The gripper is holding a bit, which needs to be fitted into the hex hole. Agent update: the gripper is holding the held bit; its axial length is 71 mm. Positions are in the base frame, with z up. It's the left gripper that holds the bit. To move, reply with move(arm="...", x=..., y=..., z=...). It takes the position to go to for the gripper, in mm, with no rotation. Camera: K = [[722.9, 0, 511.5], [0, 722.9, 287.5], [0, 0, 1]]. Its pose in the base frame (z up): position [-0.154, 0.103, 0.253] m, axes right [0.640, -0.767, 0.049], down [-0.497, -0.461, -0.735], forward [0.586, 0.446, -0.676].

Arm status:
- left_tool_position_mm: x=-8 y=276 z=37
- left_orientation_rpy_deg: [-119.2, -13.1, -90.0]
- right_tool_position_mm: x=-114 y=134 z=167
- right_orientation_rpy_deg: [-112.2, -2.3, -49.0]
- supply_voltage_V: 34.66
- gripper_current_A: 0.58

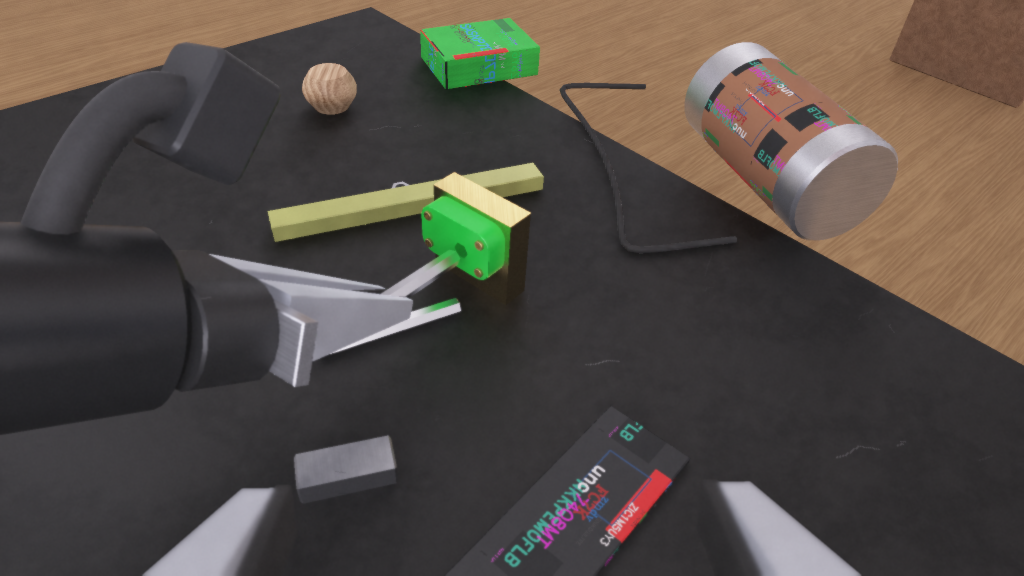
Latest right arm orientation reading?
[-112.2, -2.3, -49.0]
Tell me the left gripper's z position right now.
37
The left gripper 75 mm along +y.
move(arm="left", x=-8, y=351, z=37)
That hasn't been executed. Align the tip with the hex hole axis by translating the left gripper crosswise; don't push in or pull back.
move(arm="left", x=-8, y=277, z=37)
